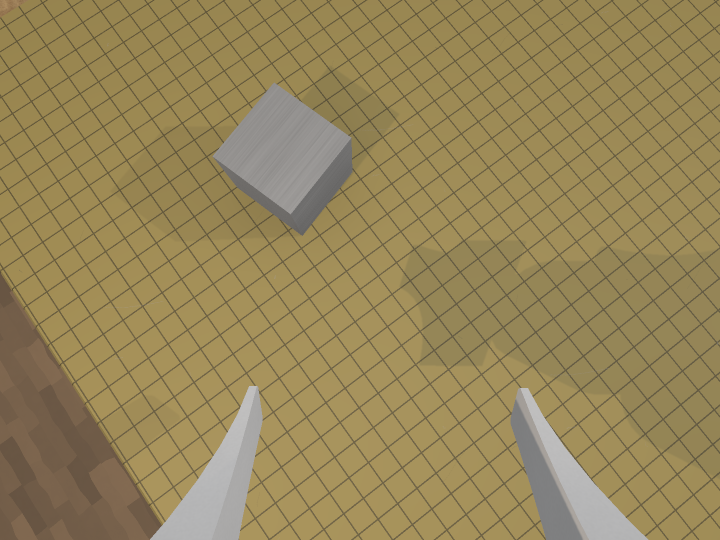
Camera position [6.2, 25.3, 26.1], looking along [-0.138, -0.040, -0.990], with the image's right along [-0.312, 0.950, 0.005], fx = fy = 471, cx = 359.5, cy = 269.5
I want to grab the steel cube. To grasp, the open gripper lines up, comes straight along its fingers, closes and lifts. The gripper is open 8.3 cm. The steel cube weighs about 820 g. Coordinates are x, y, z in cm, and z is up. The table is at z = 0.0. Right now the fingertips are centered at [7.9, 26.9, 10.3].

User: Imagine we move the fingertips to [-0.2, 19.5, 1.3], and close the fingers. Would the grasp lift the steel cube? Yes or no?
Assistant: No

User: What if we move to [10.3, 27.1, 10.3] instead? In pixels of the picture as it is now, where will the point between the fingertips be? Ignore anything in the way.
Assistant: [370, 476]

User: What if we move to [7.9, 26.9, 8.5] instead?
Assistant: [384, 396]
